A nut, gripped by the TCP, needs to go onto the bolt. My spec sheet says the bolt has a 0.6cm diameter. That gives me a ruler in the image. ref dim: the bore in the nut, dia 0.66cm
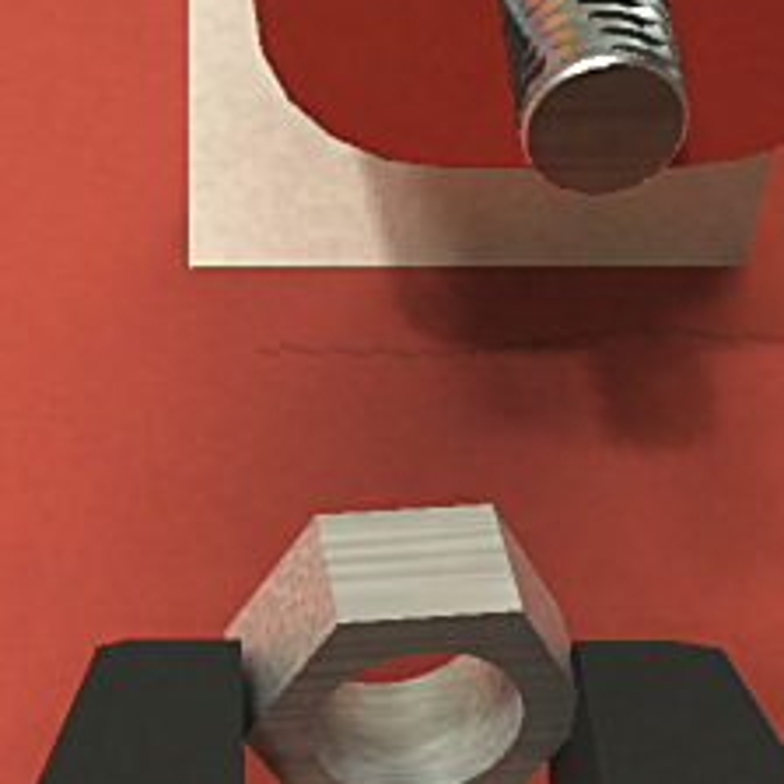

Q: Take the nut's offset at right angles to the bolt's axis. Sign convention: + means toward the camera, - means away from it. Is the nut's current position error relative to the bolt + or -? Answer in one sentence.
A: The error is -.

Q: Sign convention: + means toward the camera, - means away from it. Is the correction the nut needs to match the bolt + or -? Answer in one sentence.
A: The correction is +.

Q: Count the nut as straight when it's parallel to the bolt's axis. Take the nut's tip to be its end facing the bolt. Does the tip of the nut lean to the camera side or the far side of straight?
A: It leans to the far side, by 3.5°.

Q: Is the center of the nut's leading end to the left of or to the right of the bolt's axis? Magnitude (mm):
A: Left, 9.1 mm

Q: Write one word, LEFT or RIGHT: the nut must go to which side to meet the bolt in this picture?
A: RIGHT

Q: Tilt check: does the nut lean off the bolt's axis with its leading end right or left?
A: Left

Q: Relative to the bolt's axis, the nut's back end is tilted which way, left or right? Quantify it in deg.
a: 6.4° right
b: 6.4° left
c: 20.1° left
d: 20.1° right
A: a

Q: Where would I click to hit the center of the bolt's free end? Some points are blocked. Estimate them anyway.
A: [604, 130]

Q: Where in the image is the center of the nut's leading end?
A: [392, 613]

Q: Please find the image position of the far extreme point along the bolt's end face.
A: [609, 197]

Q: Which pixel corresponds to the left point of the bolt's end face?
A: [520, 144]

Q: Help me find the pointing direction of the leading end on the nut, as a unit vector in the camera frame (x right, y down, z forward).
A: [-0.10, -0.74, 0.67]

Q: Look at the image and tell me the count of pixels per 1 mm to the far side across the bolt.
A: 23.7

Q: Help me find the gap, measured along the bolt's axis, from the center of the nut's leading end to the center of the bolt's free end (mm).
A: 15.6 mm

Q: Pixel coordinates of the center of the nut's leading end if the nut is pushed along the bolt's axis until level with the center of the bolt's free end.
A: [368, 298]

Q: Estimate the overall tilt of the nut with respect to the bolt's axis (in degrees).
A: 7.3°
